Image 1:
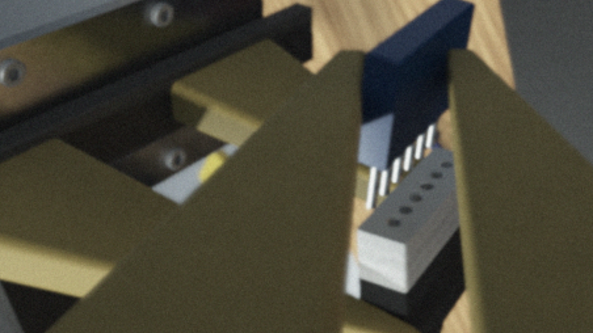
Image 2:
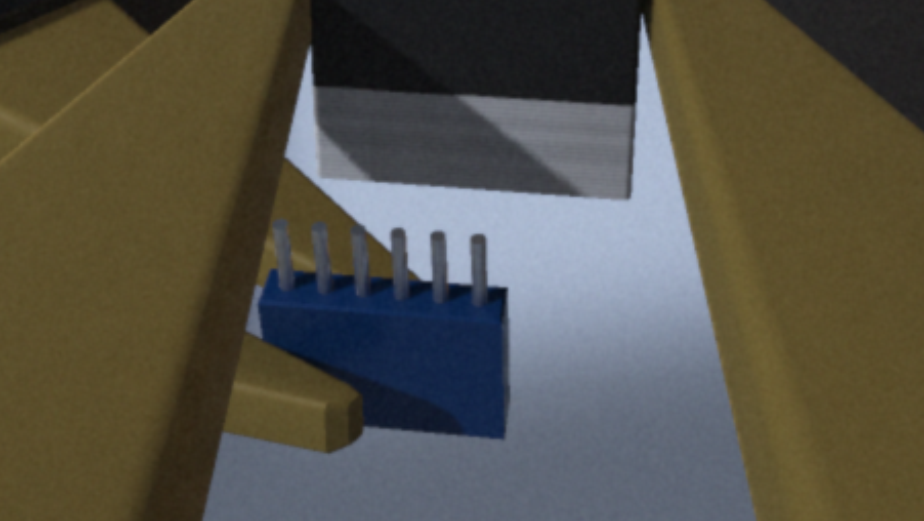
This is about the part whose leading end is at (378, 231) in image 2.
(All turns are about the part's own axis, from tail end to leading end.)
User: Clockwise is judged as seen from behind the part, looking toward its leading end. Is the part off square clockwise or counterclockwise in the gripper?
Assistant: clockwise
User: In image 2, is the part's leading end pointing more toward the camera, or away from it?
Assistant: toward
